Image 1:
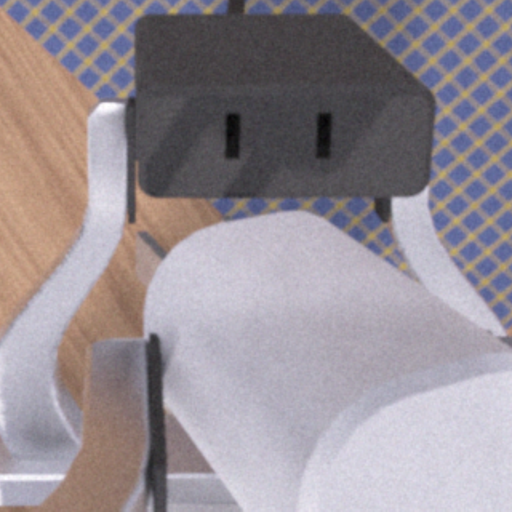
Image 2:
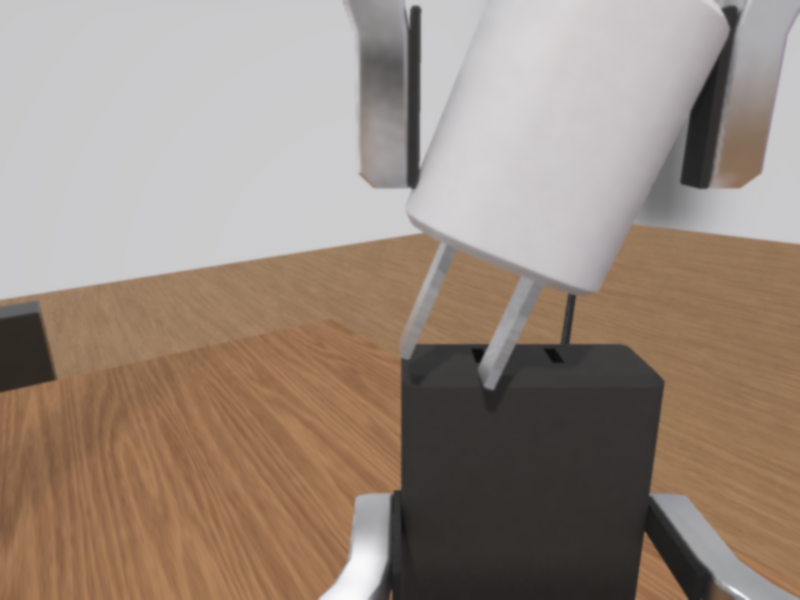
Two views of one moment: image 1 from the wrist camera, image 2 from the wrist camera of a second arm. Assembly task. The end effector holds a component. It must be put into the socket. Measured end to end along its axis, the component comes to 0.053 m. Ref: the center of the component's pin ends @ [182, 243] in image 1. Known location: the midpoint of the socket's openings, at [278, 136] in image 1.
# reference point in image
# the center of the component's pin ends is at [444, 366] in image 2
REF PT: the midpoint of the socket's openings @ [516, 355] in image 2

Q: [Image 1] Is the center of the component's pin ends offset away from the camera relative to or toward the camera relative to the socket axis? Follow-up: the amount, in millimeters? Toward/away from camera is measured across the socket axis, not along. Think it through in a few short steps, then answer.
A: Image 1: tip at [182, 243], socket at [278, 136]
Image 2: tip at [444, 366], socket at [516, 355]
Let g be the gap along the axis, d the offset away from image 1's camera, and s the offset to the right in image 1
s ≈ -16.8 mm
In image 1 it looks 8.0 mm out along the axis: 0.37 g + 0.92 d + 0.16 s = 8.0
In image 2 it looks -2.3 mm out along the axis: 0.93 g - 0.32 d + 0.17 s = -2.3
Solving: g = 4.0 mm, d = 10.0 mm
Answer: Away, 10.0 mm

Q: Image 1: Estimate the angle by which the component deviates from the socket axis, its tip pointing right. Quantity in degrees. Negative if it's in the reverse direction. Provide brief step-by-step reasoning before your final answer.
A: Tip at [182, 243]
50 mm back along its center line: [418, 473]
If it were straight, that would be at [215, 505]
The difference has a component of 205.0 px right
At about 11.42 px/mm, that's 205.0 / 11.42 = 18.0 mm
Its rear end leans asin(18.0 / 50) = 21° that way, so its tip points left
Answer: -21

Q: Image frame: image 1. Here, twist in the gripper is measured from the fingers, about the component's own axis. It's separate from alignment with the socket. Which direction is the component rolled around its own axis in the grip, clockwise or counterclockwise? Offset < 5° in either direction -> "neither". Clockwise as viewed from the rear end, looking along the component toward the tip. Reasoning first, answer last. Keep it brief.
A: Across its tip, its midline runs from [134, 252] to [227, 235]
Square in the fingers, that would run from [134, 252] to [227, 235]
So it's rolled about 0°
Answer: neither

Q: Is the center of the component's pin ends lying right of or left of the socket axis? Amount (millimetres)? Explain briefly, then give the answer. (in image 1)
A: Tip at [182, 243], socket at [278, 136]
Gap along the axis ≈ 3.9 mm
Pushed straight in, it lands at [180, 231]
Its miss has a component of 119.4 px left
Scale that way ≈ 7.11 px/mm
Offset = 119.4 / 7.11 = 16.8 mm
Answer: Left, 16.8 mm

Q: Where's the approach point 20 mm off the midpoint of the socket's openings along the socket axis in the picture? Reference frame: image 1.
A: [305, 192]

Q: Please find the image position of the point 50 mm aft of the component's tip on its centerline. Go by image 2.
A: [602, 15]

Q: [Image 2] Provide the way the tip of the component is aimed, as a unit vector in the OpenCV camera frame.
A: [-0.37, 0.89, 0.25]

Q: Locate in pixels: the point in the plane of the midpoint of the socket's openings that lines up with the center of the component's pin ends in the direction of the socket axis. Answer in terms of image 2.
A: [443, 391]
